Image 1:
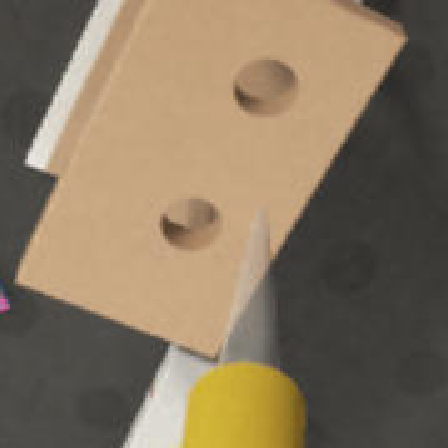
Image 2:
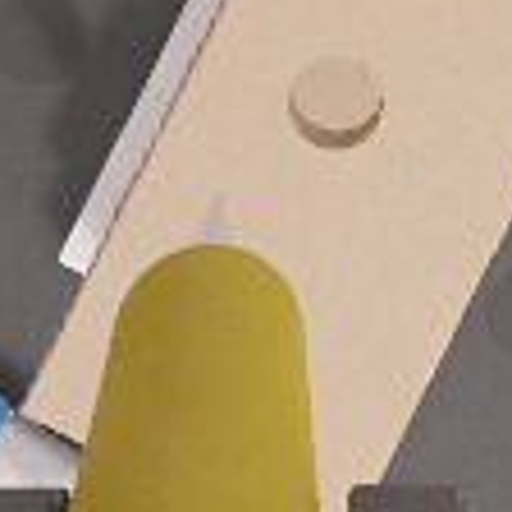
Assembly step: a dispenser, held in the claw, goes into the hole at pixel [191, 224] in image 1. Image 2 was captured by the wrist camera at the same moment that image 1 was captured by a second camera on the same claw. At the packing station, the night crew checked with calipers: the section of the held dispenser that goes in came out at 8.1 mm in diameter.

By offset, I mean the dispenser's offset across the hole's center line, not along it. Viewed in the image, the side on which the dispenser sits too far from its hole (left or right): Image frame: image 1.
Right

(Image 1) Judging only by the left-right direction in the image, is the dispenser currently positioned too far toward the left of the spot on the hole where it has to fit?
No

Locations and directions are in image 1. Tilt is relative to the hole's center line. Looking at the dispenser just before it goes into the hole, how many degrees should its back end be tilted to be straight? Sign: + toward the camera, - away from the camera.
+4.2°

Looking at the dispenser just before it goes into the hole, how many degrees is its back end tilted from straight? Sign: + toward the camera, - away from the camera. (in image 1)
-4.2°

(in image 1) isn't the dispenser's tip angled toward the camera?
yes

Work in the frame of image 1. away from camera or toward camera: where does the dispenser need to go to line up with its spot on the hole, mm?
away from camera, 6.4 mm

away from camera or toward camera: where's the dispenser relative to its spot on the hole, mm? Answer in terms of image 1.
toward camera, 6.4 mm

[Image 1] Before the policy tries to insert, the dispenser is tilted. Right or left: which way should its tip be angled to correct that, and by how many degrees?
Left, 4.3 degrees

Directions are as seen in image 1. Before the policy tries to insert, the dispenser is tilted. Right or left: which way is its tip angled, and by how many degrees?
Right, 4.3 degrees

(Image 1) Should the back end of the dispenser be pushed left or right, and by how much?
Right, 4.3°
